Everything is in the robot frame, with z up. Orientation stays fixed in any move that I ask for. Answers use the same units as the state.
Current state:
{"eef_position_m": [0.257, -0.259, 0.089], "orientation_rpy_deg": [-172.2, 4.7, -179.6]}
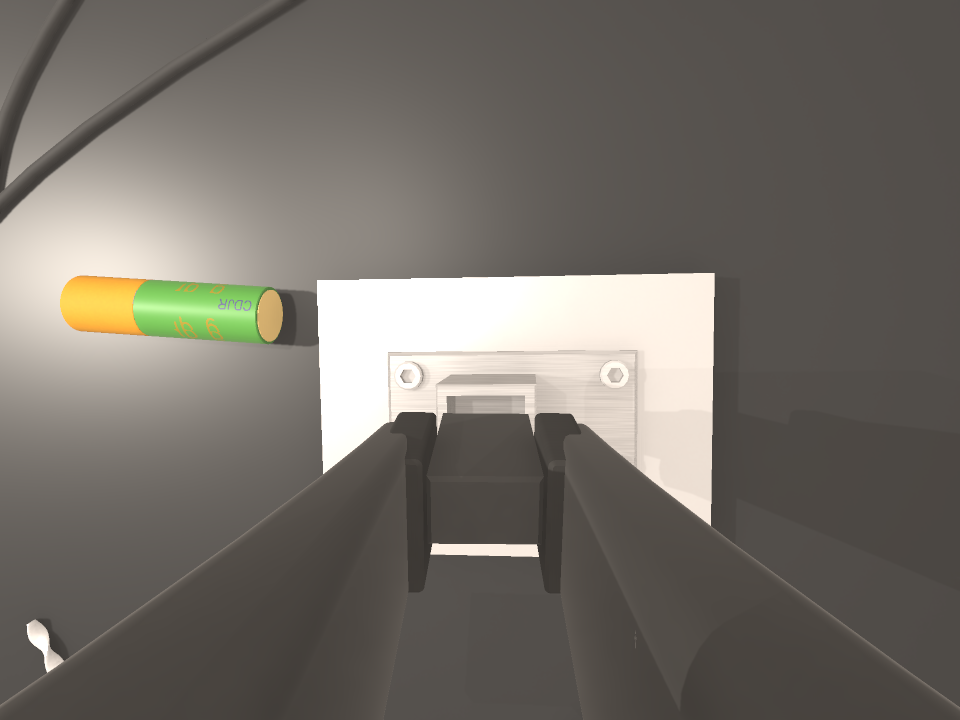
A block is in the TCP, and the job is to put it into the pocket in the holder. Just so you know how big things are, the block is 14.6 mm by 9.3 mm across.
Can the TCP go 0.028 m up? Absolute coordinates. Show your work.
Now at [0.257, -0.259, 0.089]
Move by [0.000, 0.000, 0.028]
x: 0.257 + 0.000 = 0.257
y: -0.259 + 0.000 = -0.259
z: 0.089 + 0.028 = 0.117
Answer: [0.257, -0.259, 0.117]
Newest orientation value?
[-172.2, 4.7, -179.6]
